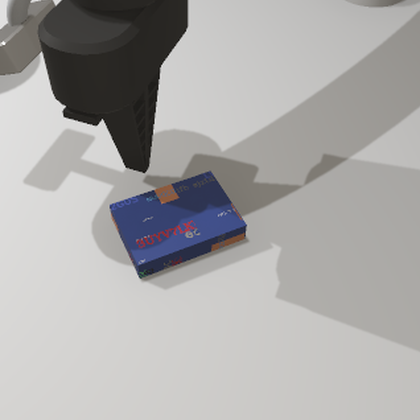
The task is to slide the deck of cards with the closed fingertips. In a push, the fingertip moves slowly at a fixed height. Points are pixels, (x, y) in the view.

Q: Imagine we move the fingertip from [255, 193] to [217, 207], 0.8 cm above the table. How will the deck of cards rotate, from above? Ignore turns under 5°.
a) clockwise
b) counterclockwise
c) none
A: c
